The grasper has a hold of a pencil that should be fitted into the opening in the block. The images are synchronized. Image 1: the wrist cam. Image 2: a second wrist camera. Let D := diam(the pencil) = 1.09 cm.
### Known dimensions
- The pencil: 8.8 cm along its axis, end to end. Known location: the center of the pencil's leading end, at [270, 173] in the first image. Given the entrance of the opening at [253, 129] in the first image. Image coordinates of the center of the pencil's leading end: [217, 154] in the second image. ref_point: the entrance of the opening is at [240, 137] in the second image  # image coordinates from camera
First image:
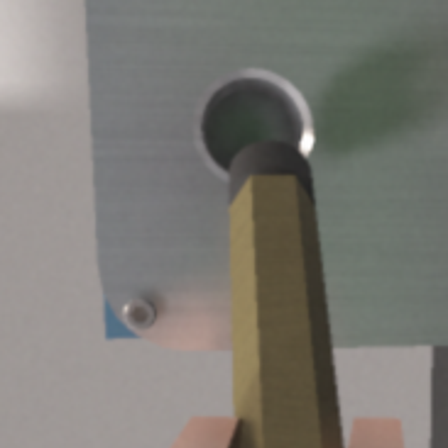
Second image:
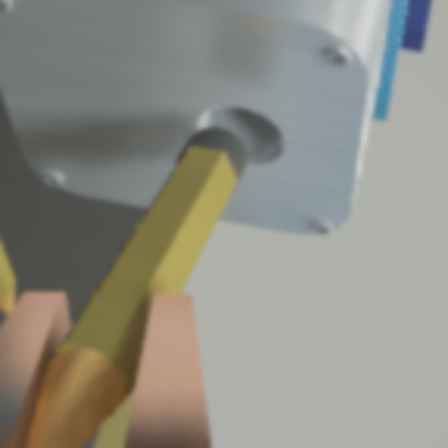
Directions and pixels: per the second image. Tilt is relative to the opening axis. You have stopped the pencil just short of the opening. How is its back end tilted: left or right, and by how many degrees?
Left, 5.5°
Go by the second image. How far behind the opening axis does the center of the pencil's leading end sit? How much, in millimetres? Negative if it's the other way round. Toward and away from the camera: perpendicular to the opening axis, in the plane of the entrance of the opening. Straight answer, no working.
-5.4
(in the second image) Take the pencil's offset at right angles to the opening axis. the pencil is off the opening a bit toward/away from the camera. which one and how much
toward, 5.4 mm
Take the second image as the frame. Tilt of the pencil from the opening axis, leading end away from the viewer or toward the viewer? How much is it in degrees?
away, 28.8 degrees
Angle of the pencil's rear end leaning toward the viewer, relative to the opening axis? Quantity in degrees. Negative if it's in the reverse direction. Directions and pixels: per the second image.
28.8
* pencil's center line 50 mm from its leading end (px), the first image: [287, 417]
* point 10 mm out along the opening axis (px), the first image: [254, 127]
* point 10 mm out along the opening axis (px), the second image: [228, 181]
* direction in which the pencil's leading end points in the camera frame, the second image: [0.19, -0.48, 0.86]
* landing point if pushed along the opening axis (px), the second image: [229, 114]
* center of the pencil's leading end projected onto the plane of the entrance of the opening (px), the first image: [268, 172]
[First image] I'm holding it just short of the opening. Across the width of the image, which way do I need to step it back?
To the left.
